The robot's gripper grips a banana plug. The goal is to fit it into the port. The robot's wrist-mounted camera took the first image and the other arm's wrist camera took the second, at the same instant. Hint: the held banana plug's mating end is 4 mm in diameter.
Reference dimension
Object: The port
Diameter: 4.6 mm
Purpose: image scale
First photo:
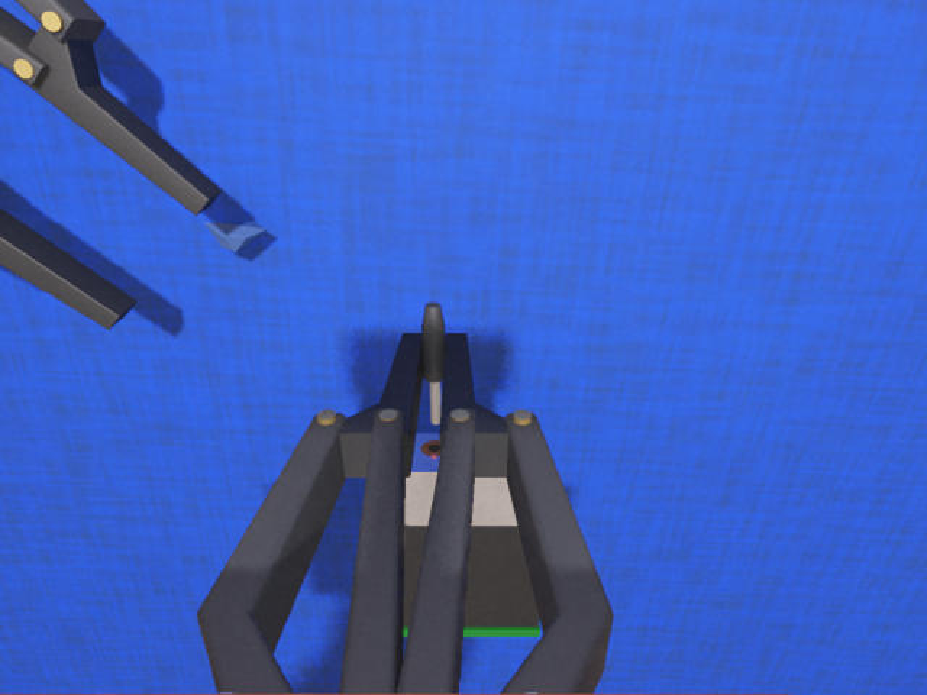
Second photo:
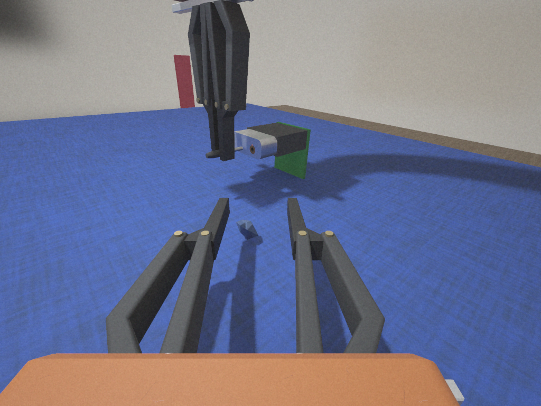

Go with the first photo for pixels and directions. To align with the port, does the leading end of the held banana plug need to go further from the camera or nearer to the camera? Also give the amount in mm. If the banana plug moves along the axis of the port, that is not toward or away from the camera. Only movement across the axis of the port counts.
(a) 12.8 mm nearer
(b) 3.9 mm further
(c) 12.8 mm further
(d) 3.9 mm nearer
b
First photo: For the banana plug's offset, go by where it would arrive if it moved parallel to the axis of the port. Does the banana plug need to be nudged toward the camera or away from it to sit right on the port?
Away from it
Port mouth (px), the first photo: [434, 448]
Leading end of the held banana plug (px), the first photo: [436, 422]
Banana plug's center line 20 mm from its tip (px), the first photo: [434, 371]
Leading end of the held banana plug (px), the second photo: [242, 148]
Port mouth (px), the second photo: [252, 149]
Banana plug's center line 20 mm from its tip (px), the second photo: [226, 151]
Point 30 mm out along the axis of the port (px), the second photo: [230, 154]
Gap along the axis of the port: 13.8 mm
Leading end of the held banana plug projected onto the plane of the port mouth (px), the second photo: [251, 146]
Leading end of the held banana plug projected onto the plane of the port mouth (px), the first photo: [436, 454]
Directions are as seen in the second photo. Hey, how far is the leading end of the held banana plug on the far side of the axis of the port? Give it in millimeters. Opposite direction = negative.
-0.4
